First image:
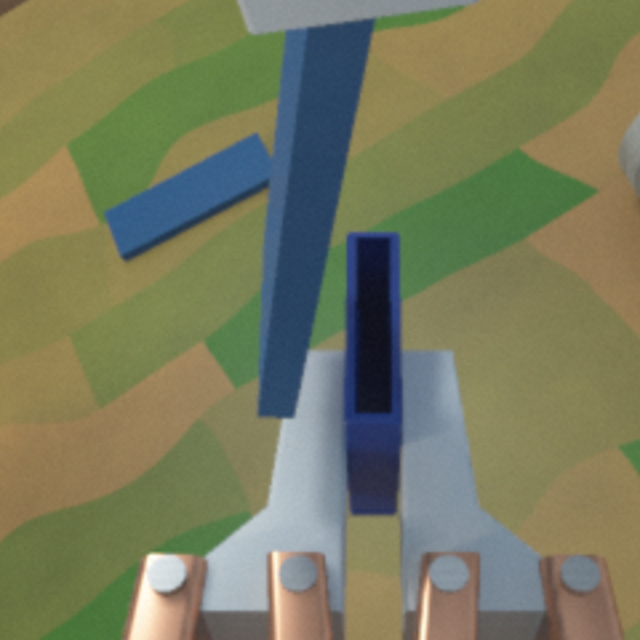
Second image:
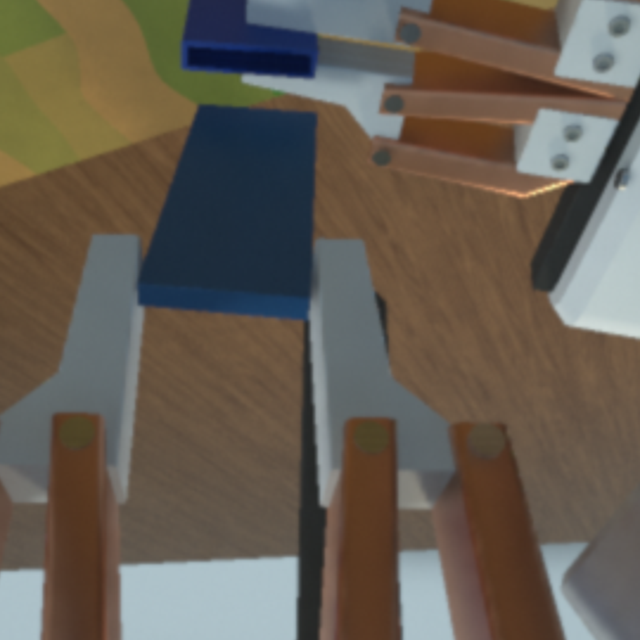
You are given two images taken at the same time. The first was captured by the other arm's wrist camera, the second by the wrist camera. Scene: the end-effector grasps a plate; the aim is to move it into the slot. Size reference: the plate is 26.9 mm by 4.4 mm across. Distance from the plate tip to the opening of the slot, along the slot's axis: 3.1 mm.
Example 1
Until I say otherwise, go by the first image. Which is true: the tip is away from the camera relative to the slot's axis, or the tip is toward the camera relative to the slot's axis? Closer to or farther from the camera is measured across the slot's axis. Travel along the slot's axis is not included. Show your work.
The first image: tip at [277, 326], slot at [373, 321]
The second image: tip at [257, 116], slot at [248, 60]
Let g be the gap along the axis, d the offset away from the first image's camera, and s the offset to the right in the first image
s ≈ -12.2 mm
In the first image it looks -0.7 mm out along the axis: 0.55 g + 0.83 d + 0.08 s = -0.7
In the second image it looks 2.8 mm across the axis (right is positive): -1.0 d - 0.09 s = 2.8
Solving: g = 3.1 mm, d = -1.7 mm
So: toward
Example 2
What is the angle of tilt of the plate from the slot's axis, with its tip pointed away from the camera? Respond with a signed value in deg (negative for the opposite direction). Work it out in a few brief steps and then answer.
If it were straight, the plate would be seen about 33° from end-on
It's seen about 36° from end-on
Its rear end leans 36 - 33 = 3° away from the camera, so its tip points toward the camera
So: -3
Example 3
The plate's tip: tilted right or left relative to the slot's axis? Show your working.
Tip at [277, 326]
30 mm back along its center line: [304, 144]
If it were straight, that would be at [247, 154]
The difference has a component of 57.0 px right
At about 10.43 px/mm, that's 57.0 / 10.43 = 5.5 mm
Its rear end leans asin(5.5 / 30) = 11° that way, so its tip points left
So: left
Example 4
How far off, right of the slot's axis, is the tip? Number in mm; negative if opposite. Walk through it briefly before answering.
Tip at [277, 326], slot at [373, 321]
Gap along the axis ≈ 3.1 mm
Pushed straight in, it lands at [280, 339]
Its miss has a component of 94.3 px left
Scale that way ≈ 7.72 px/mm
Offset = 94.3 / 7.72 = 12.2 mm
So: -12.2
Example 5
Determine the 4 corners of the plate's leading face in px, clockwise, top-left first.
[263, 242], [296, 245], [294, 419], [257, 417]
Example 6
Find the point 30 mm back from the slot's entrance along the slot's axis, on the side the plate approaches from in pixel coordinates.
[373, 155]
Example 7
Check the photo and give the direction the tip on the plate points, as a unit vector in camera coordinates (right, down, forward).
[-0.18, 0.49, 0.85]
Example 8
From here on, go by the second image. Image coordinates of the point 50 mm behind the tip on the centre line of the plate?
[236, 229]
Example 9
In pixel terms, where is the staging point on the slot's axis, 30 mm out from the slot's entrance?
[243, 140]
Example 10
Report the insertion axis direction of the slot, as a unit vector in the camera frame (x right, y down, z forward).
[0.05, -0.73, 0.68]
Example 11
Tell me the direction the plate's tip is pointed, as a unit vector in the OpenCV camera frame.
[0.10, -0.59, 0.80]
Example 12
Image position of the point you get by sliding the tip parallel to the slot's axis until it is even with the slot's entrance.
[257, 109]
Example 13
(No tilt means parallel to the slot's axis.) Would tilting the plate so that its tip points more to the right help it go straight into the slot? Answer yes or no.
no
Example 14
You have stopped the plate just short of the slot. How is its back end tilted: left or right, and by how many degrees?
Left, 3°
